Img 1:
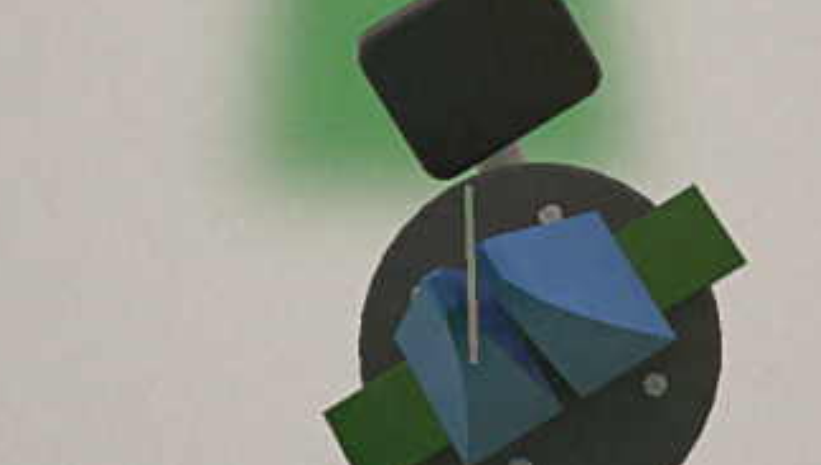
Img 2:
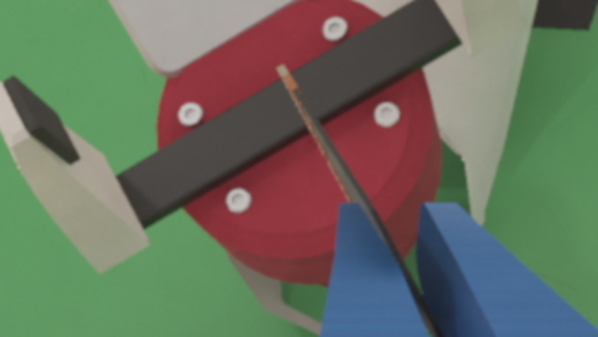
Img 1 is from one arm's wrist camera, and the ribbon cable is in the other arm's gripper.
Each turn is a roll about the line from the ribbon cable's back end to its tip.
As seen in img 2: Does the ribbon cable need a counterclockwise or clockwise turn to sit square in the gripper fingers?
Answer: clockwise
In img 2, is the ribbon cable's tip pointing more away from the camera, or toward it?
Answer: away
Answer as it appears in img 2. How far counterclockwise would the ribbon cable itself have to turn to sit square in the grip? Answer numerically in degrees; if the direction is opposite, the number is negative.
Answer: -29
